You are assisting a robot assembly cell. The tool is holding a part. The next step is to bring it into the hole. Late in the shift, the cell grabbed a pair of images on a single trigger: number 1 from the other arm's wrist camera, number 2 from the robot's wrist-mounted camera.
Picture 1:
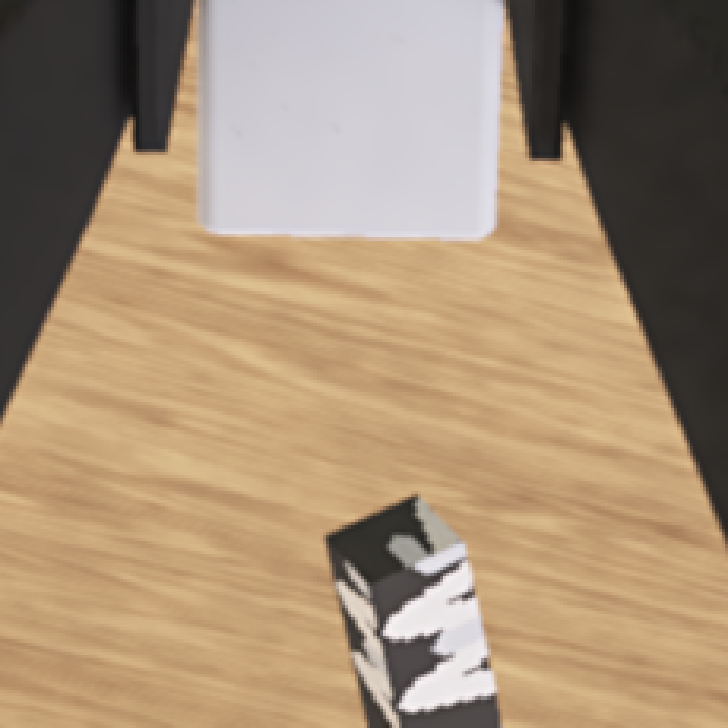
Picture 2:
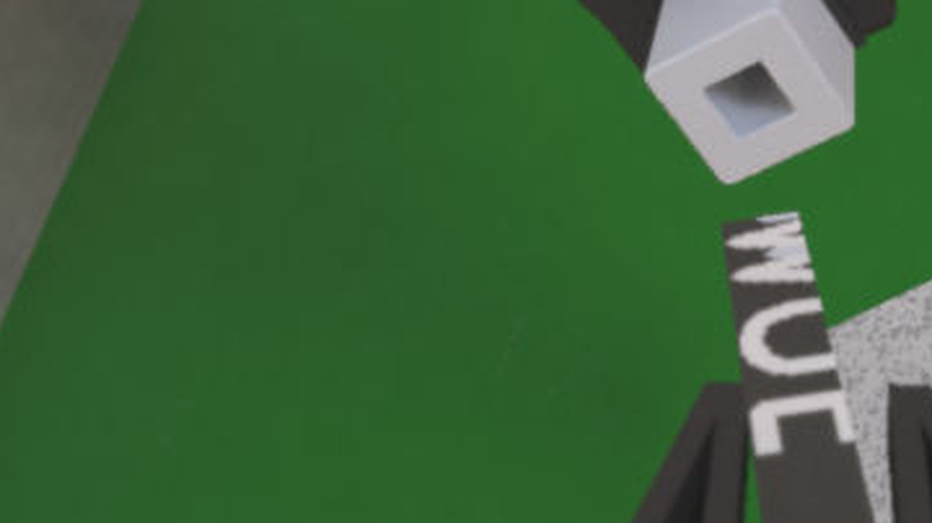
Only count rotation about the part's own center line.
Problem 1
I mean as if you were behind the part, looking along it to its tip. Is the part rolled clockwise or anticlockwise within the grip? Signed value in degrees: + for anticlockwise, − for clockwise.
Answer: 5.5
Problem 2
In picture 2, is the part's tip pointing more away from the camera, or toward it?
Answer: away
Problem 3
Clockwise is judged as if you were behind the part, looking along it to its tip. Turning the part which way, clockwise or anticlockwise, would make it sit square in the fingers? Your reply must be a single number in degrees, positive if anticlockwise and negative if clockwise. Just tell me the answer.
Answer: -5.5
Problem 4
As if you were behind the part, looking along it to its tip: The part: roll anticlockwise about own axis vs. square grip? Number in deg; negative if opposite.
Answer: 5.5
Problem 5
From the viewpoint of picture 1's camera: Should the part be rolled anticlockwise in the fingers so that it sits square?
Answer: yes
